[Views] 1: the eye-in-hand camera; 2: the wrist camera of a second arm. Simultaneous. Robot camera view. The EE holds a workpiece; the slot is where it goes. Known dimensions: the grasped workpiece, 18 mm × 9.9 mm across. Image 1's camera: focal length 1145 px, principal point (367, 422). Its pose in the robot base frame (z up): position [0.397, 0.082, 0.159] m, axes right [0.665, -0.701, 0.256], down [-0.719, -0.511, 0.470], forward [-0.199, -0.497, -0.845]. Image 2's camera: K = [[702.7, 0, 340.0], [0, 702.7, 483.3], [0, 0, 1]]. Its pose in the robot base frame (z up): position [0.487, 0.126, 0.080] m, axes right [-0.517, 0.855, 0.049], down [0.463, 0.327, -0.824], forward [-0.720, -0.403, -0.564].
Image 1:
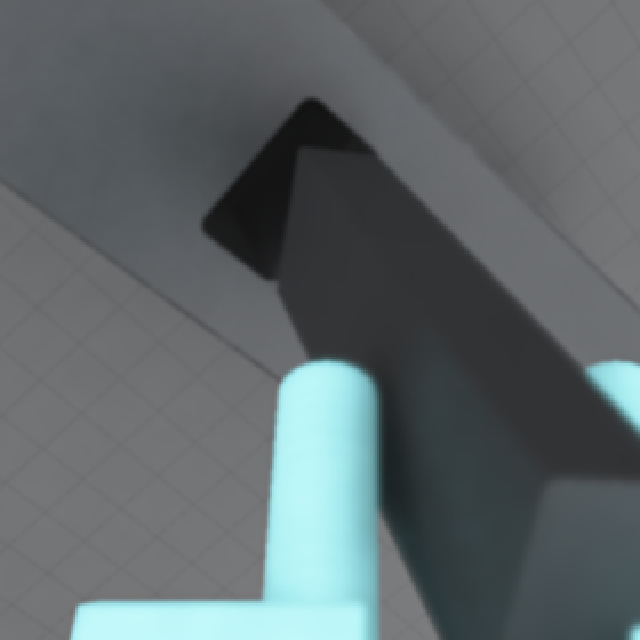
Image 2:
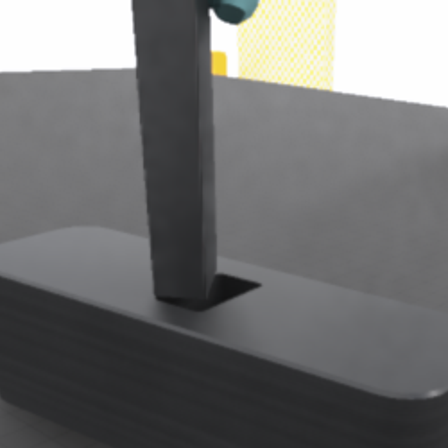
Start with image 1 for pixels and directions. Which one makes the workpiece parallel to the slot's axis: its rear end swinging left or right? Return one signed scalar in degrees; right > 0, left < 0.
1
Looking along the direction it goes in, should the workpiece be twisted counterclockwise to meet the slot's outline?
No.
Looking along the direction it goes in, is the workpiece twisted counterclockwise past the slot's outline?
Yes.
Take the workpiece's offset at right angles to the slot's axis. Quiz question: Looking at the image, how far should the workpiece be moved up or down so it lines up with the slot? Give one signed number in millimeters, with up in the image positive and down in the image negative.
+4 mm
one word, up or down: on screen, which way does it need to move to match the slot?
up
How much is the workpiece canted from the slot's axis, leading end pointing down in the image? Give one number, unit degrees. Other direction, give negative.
2
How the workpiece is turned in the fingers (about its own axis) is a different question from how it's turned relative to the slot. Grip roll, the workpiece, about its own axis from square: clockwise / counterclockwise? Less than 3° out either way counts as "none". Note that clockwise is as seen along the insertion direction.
Clockwise
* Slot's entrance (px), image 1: (290, 192)
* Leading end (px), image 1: (328, 227)
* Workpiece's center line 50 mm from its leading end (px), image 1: (454, 415)
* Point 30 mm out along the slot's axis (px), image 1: (354, 289)
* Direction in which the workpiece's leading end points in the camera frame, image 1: [-0.23, -0.45, 0.86]
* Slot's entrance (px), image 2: (210, 291)
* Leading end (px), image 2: (187, 281)
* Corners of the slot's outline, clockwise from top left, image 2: (150, 298), (219, 272), (265, 284), (200, 313)
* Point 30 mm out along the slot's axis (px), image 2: (200, 121)
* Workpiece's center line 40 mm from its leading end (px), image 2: (175, 46)
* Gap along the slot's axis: 0.001 m
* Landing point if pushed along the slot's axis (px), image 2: (187, 284)
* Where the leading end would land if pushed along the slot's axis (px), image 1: (327, 225)
